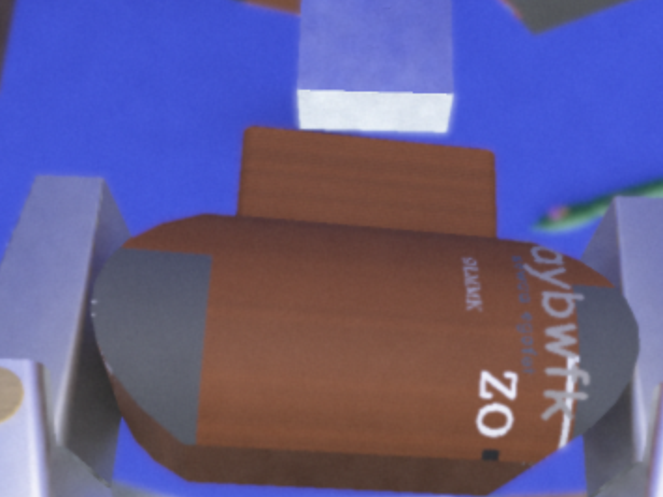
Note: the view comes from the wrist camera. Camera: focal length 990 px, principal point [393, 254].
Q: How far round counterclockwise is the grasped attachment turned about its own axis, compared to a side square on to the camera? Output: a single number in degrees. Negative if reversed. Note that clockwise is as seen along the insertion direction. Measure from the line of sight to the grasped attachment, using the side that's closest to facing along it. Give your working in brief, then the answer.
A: Across its leading end, its midline runs from [241, 162] to [478, 185]
Square to the camera, that would run from [241, 169] to [481, 178]
So it's rolled about 7° clockwise
Final answer: -7

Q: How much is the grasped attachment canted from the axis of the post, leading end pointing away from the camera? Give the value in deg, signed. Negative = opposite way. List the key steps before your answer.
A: If it were straight, the grasped attachment would be seen about 62° from end-on
It's seen about 62° from end-on
Its tail end leans 62 - 62 = 0°
Final answer: 0

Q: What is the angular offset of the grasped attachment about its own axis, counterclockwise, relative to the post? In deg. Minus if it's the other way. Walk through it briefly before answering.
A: Across its leading end, its midline runs from [241, 162] to [478, 185]
Matched to the post, that would run from [241, 169] to [481, 178]
So it's rolled about 7° clockwise
Final answer: -7

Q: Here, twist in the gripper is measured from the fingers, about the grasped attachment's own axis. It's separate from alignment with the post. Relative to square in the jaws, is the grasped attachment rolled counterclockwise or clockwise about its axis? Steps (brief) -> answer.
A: Across its leading end, its midline runs from [241, 162] to [478, 185]
Square in the fingers, that would run from [241, 169] to [481, 178]
So it's rolled about 7° clockwise
Final answer: clockwise

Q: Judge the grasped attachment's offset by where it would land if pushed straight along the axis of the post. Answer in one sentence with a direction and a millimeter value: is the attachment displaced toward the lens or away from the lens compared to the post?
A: It is displaced 5.2 mm toward the lens.

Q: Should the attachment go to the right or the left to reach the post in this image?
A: The right

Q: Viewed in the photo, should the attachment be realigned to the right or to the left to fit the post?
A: Right
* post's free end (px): [374, 111]
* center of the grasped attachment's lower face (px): [362, 174]
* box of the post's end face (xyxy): [296, 89, 453, 132]
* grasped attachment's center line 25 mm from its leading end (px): [353, 418]
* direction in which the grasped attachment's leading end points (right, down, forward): [0.02, -0.92, 0.40]
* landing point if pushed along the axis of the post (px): [363, 85]
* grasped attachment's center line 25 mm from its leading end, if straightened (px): [357, 418]
